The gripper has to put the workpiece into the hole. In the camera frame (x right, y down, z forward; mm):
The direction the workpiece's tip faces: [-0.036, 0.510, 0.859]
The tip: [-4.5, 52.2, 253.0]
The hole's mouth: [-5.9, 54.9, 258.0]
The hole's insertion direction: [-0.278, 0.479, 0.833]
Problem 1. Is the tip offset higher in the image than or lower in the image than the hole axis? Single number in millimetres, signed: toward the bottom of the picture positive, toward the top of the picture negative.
0.2
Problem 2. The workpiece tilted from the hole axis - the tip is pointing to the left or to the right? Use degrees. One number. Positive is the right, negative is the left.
14
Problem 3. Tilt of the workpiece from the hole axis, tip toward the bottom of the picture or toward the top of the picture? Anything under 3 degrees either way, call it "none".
none
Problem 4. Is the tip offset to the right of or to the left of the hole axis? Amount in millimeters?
left, 0.3 mm
